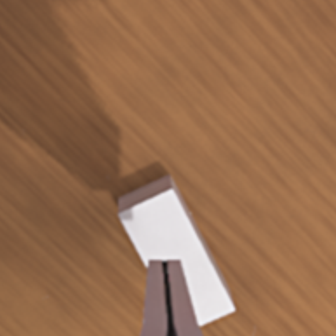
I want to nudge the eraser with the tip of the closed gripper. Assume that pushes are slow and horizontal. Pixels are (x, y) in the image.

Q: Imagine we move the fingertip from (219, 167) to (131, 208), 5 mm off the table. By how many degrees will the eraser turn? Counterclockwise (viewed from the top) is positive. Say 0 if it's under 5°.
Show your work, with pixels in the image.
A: In the image, it goes mostly left.
The center of mass is at (176, 253).
The push's line passes above the center of mass.
Pushing left, above the center of mass, turns it counterclockwise.
Answer: 43
